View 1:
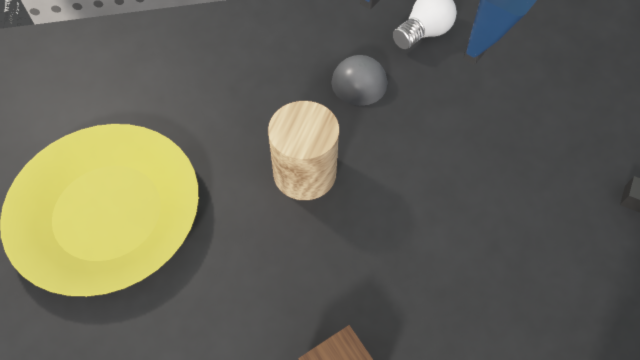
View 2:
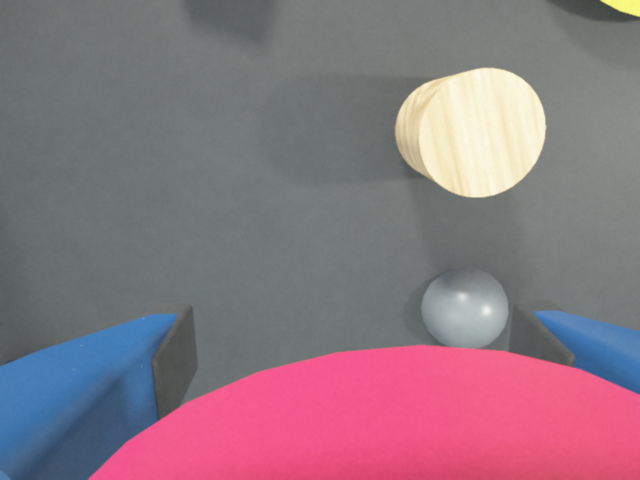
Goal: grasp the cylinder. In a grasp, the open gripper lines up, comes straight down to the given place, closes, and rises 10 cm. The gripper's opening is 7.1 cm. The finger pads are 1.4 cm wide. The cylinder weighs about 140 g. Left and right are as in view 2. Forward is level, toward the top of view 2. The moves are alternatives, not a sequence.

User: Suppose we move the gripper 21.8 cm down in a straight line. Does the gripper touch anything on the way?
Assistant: Yes.

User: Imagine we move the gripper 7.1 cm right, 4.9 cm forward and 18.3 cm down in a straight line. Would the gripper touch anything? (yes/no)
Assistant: yes

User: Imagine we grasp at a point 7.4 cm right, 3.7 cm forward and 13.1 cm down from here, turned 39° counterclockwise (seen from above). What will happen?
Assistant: The fingers miss it, and close on air.

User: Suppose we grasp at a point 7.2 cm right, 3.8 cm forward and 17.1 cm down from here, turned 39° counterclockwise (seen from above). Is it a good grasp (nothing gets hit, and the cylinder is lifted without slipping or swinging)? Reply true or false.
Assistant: true

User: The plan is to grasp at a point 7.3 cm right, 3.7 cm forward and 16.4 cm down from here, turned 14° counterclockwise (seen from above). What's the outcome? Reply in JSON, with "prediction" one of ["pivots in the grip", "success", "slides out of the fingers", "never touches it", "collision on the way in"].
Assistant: {"prediction": "success"}

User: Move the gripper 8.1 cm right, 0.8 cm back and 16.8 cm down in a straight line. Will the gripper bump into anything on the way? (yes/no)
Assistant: no

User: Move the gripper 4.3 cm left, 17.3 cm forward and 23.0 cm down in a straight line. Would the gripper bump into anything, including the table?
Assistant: Yes.

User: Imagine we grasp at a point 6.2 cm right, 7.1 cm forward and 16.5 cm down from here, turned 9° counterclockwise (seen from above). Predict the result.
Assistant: It slips out as the fingers close.

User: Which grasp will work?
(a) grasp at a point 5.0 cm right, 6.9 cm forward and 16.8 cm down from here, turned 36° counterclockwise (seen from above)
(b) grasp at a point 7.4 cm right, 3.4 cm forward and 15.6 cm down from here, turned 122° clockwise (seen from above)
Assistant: (b)
